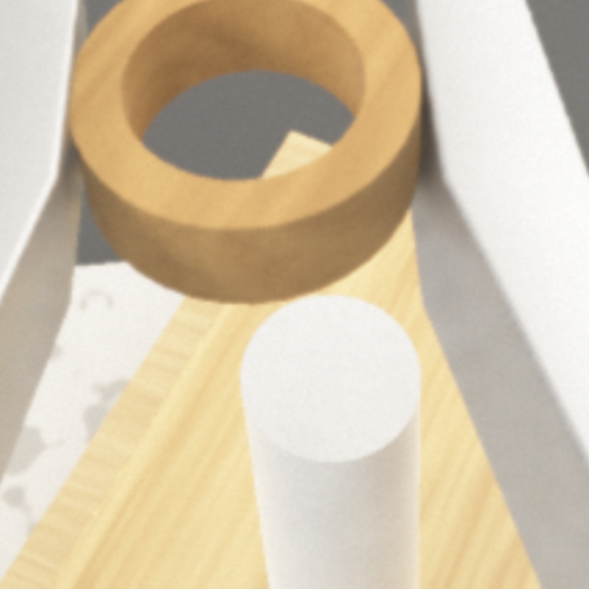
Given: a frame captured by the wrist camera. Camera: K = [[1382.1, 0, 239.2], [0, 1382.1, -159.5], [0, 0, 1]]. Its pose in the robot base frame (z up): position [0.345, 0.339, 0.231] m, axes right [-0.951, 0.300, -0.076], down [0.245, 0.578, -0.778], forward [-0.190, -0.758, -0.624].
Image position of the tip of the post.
(330, 374)
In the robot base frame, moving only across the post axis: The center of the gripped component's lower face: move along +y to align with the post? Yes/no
No
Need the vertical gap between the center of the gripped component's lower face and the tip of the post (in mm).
41.2 mm
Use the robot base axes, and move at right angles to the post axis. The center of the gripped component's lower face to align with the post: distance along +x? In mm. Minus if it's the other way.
-6.4
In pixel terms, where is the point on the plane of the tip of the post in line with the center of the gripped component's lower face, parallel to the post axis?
(280, 415)
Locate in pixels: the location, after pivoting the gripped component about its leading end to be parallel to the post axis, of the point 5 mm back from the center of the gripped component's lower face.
(247, 119)
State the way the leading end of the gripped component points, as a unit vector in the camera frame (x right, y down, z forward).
[0.08, 0.78, 0.62]
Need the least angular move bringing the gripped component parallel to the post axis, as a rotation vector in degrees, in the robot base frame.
[0, 0, 0]
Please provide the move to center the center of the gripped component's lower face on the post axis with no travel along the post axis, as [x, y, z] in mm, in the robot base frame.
[-6.4, -2.5, 0.0]
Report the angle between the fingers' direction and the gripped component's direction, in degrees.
90°
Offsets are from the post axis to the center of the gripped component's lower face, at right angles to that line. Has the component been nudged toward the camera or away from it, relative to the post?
Toward it
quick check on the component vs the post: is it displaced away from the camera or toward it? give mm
toward the camera, 4.1 mm
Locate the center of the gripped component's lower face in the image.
(251, 159)
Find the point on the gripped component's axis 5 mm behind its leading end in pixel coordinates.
(247, 119)
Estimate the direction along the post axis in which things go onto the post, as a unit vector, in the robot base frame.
[0.00, 0.00, -1.00]
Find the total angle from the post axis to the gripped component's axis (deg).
0°
